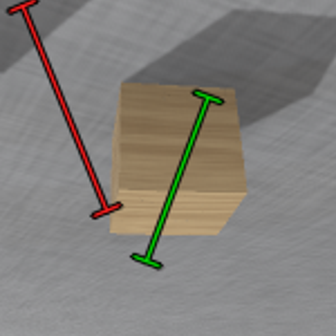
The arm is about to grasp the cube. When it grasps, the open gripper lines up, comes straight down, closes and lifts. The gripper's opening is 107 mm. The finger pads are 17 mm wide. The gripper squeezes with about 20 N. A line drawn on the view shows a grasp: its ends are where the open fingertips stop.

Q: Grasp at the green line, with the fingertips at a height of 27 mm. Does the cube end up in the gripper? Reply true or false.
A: true
